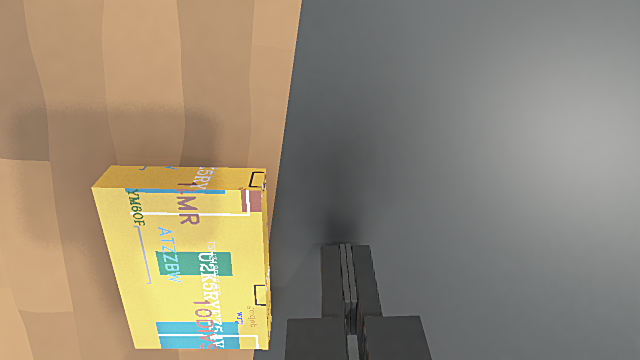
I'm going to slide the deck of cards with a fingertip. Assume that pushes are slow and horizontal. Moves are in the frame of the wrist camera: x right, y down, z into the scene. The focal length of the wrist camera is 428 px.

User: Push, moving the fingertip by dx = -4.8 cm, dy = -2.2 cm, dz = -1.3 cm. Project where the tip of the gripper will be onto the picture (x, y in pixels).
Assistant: (224, 210)

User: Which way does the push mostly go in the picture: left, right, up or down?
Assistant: left

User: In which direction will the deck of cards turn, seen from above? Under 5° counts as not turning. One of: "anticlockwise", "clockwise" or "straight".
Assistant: anticlockwise
